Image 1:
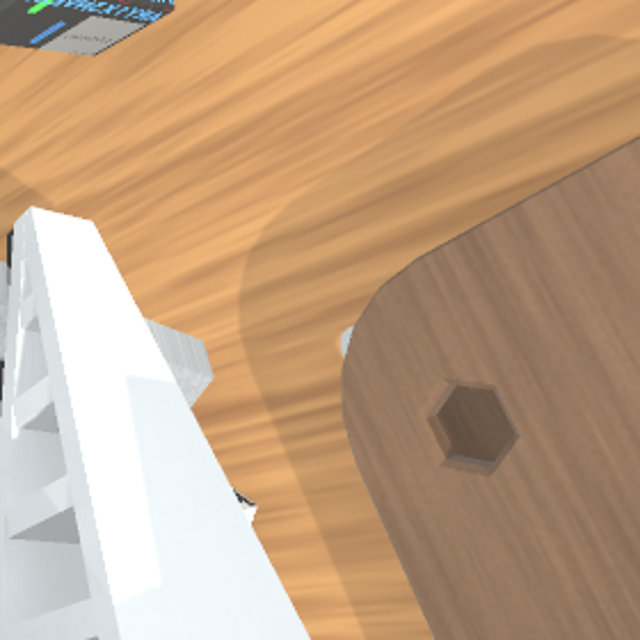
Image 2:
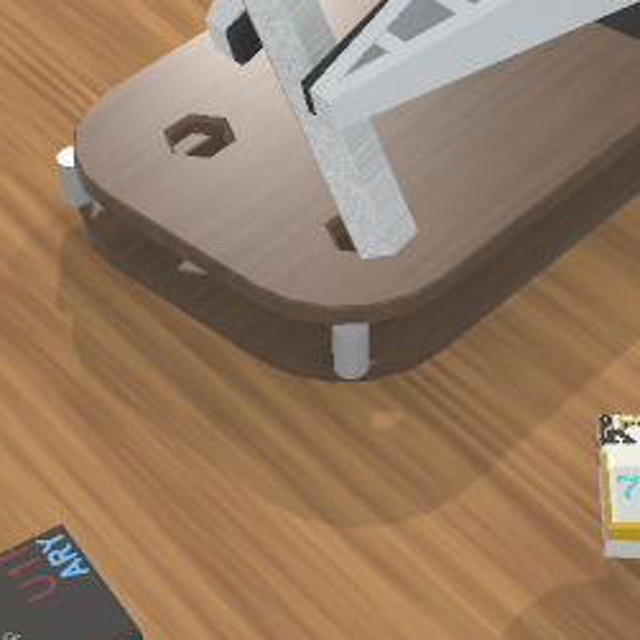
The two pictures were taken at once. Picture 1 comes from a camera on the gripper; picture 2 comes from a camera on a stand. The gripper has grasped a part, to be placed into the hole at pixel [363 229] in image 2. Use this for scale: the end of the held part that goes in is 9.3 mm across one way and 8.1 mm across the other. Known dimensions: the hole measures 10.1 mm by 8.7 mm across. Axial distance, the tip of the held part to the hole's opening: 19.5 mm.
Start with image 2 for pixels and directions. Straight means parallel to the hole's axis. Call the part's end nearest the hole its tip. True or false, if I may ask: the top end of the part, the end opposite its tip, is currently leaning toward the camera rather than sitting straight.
False
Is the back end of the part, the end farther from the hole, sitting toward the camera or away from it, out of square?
Away from it
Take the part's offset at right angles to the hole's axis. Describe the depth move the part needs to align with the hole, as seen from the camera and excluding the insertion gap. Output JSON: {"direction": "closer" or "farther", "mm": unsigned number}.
{"direction": "farther", "mm": 25}
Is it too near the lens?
Yes
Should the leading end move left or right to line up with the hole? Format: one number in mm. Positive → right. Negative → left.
-3
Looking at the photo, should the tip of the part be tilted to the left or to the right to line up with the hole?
To the left.
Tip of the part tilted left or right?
Right
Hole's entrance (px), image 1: (465, 426)
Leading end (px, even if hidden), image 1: (181, 372)
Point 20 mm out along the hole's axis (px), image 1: (369, 457)
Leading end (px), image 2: (385, 239)
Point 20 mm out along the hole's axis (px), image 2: (363, 119)
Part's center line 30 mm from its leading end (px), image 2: (304, 56)
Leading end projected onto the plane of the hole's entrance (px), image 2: (385, 348)
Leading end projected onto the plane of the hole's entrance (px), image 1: (280, 355)
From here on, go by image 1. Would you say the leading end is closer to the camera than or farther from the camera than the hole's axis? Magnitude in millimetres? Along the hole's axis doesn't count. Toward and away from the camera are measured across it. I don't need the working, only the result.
Farther, 21 mm
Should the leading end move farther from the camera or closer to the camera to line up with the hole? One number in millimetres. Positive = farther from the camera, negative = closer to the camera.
-21
